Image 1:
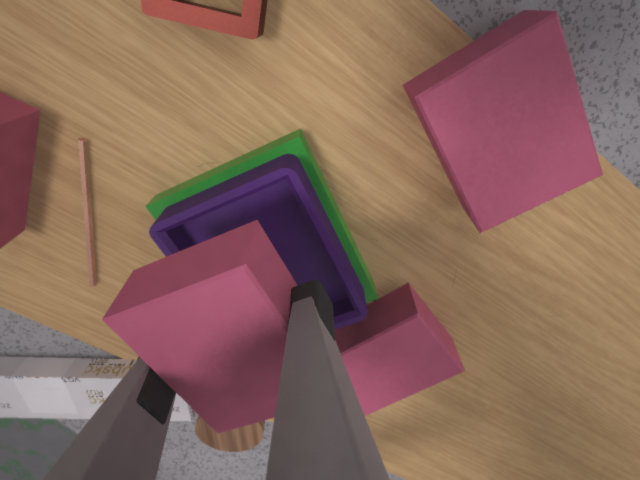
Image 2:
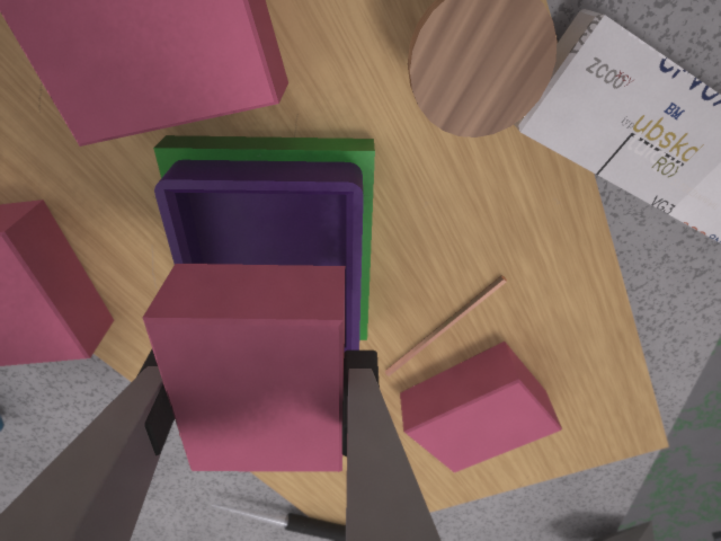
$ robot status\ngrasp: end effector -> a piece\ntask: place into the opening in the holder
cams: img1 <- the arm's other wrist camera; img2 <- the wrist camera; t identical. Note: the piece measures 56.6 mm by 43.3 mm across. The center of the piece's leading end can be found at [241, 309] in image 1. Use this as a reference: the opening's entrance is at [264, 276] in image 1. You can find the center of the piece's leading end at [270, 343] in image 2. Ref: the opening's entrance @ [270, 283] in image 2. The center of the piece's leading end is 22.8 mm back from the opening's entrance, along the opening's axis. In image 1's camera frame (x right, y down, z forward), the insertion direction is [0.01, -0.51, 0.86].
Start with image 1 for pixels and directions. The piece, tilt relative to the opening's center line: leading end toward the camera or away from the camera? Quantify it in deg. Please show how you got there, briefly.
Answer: If it were straight, the piece would be seen about 42° from end-on
It's seen about 43° from end-on
Its tail end leans 43 - 42 = 1° away from the camera, so its leading end points toward the camera
Answer: toward, 1°
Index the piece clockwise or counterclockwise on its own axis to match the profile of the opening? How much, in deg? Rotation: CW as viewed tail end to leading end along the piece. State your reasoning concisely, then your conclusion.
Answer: Across its leading end, its midline runs from [189, 327] to [297, 289]
Matched to the opening, that would run from [189, 328] to [297, 288]
So it's rolled about 0°
Answer: 0°
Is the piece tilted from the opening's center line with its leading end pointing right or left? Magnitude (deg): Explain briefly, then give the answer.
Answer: Leading end at [241, 309]
20 mm back along its center line: [230, 356]
If it were straight, that would be at [229, 354]
The difference has a component of 1.8 px right
At about 3.49 px/mm, that's 1.8 / 3.49 = 0.5 mm
Its tail end leans asin(0.5 / 20) = 1° that way, so its leading end points left
Answer: left, 1°
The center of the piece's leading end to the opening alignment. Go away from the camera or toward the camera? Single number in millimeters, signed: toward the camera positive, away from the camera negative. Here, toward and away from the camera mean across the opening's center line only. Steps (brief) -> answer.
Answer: Image 1: leading end at [241, 309], opening at [264, 276]
Image 2: leading end at [270, 343], opening at [270, 283]
Let g be the gap along the axis, d the offset away from image 1's camera, and s the offset to the right in image 1
s ≈ -5.3 mm
In image 1 it looks 12.2 mm out along the axis: 0.6 g + 0.8 d + 0.02 s = 12.2
In image 2 it looks 17.1 mm out along the axis: 0.63 g - 0.71 d - 0.31 s = 17.1
Solving: g = 22.7 mm, d = -1.6 mm
Answer: -1.6
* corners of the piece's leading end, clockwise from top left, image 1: [138, 269], [256, 221], [331, 343], [230, 375]
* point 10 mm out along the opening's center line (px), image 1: [261, 292]
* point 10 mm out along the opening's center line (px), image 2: [265, 303]
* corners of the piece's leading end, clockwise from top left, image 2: [180, 264], [341, 267], [341, 406], [214, 405]
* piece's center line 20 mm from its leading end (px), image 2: [258, 398]
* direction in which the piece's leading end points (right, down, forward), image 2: [-0.01, -0.56, 0.83]
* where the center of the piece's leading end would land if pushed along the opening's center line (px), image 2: [280, 294]
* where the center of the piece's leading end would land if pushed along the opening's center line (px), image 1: [252, 269]
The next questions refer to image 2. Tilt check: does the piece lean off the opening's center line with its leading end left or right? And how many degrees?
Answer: right, 1°
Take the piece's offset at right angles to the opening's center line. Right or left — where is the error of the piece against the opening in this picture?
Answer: Right
